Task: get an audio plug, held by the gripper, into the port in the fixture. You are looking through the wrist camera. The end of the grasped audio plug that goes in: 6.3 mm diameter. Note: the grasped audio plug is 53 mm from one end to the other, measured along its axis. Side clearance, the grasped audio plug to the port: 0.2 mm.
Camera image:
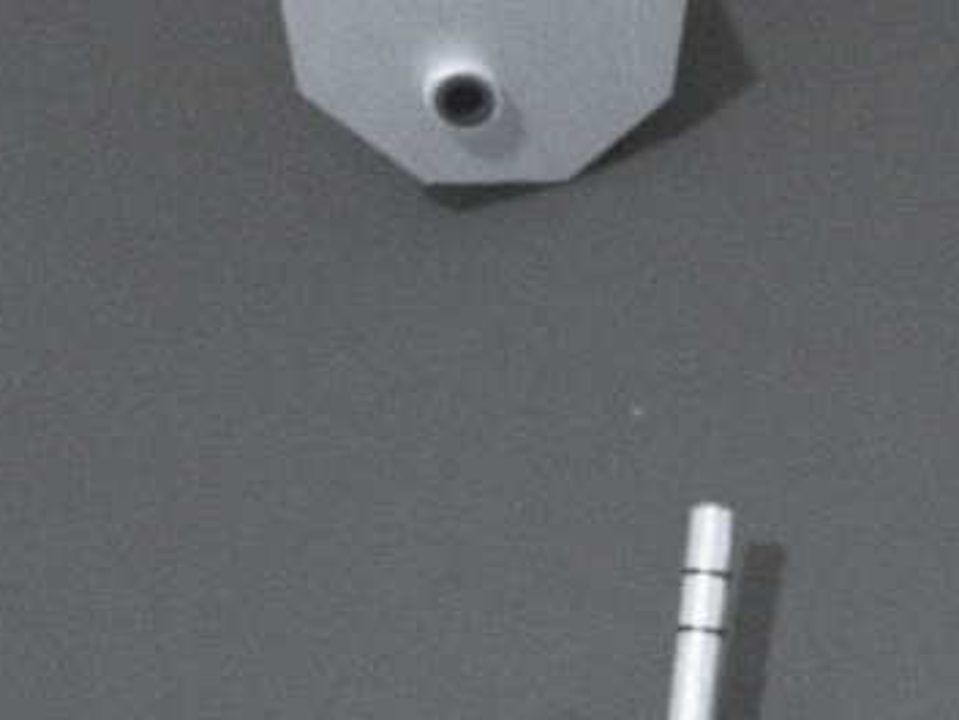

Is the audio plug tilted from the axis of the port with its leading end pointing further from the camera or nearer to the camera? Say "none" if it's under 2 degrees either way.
nearer
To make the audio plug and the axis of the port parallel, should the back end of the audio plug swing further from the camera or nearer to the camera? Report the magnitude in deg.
nearer, 15 degrees
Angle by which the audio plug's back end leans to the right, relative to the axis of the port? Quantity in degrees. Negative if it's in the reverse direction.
-24
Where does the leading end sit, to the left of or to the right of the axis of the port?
right
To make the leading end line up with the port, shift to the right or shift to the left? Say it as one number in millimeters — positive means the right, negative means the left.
-17
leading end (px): [714, 507]
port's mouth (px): [465, 102]
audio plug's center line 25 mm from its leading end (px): [694, 692]
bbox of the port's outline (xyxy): [444, 84, 485, 120]
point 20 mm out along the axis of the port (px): [489, 184]
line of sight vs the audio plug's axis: 76 degrees
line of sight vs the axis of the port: 37 degrees
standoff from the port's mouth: 89 mm
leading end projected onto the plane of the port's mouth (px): [560, 79]
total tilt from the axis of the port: 28 degrees
